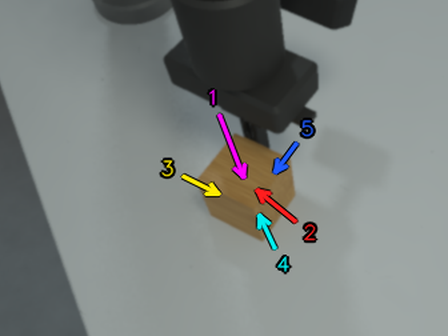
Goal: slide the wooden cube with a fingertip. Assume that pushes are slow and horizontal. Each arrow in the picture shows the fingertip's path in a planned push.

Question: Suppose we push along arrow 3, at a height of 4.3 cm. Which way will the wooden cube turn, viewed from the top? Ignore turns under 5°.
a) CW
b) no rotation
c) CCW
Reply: c
